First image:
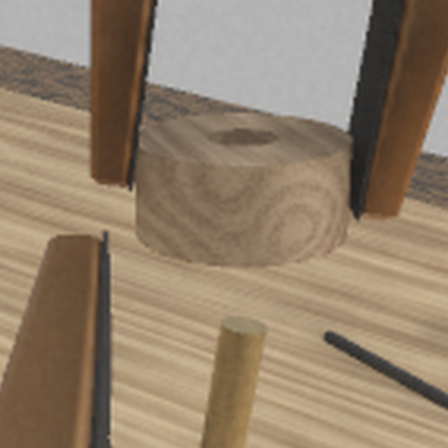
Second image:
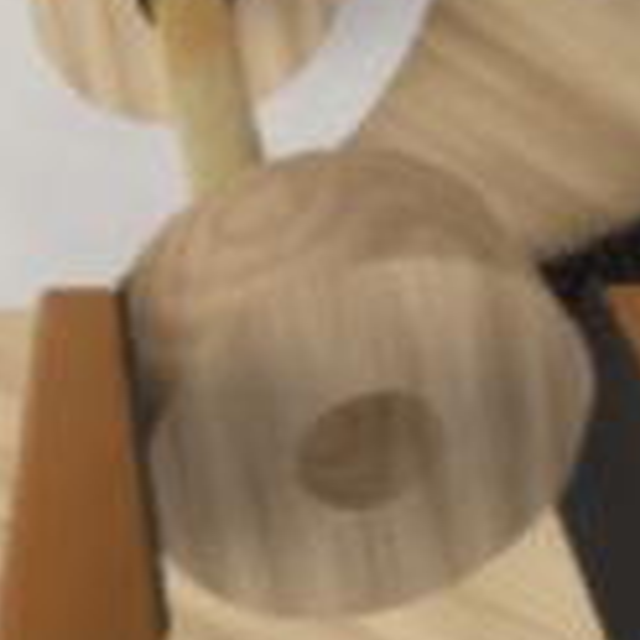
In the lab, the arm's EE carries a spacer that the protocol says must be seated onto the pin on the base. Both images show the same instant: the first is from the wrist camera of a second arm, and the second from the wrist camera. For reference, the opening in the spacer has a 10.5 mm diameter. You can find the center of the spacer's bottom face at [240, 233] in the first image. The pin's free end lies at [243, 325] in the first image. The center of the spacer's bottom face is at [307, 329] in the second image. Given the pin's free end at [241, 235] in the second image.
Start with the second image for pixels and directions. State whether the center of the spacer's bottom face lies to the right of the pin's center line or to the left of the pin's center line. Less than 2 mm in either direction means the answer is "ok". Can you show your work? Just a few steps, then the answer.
Leading end at [307, 329], pin at [241, 235]
Gap along the axis ≈ 15.2 mm
Pushed straight on, it lands at [279, 219]
Its miss has a component of 40.9 px to the right
Scale that way ≈ 12.5 px/mm
Offset = 40.9 / 12.5 = 3.3 mm
Final answer: right
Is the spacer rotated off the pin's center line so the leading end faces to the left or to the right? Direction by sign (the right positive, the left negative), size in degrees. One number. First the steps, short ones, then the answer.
Leading end at [307, 329]
10 mm back along its center line: [348, 410]
If it were straight, that would be at [328, 412]
The difference has a component of 20.4 px to the right
At about 14.43 px/mm, that's 20.4 / 14.43 = 1.4 mm
Its rear end leans asin(1.4 / 10) = 8° that way, so its leading end points to the left
Final answer: -8
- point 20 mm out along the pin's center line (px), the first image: [264, 202]
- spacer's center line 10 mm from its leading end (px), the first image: [241, 168]
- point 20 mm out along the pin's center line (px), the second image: [274, 384]
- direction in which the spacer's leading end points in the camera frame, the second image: [-0.14, -0.60, 0.79]
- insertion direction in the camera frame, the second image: [0.00, -0.61, 0.79]
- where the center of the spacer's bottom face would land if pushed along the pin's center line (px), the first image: [225, 326]
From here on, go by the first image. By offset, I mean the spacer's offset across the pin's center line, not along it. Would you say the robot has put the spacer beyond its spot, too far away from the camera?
No
